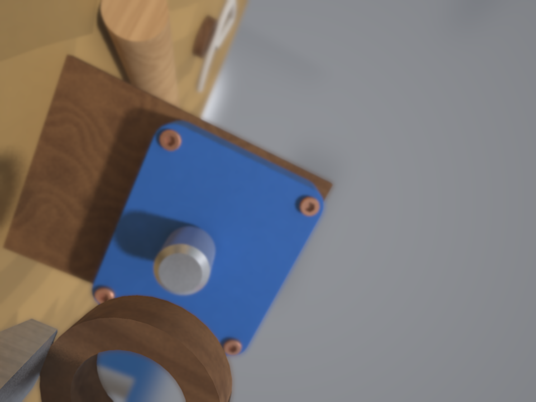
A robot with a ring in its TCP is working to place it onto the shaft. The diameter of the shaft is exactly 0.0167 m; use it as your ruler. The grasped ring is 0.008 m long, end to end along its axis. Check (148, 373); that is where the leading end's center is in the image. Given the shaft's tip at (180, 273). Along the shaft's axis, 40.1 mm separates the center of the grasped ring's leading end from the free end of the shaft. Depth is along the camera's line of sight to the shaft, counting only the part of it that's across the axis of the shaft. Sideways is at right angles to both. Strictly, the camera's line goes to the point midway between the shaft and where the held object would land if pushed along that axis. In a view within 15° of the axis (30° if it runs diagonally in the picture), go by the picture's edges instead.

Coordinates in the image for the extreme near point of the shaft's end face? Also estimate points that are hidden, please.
(187, 254)

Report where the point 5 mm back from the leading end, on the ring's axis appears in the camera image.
(136, 392)

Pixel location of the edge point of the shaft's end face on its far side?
(173, 291)

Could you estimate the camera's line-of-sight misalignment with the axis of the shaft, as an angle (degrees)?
29°

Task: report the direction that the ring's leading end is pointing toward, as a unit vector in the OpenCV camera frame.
[0.14, -0.22, 0.96]

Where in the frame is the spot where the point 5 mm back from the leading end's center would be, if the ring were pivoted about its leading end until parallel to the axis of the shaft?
(141, 393)

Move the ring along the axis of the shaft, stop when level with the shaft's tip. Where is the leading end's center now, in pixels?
(186, 275)

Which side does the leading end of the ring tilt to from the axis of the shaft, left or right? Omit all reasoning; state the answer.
right

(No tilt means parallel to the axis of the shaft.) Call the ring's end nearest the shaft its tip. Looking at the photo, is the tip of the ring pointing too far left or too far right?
It's pointing too far right.

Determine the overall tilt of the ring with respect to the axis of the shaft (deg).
10°
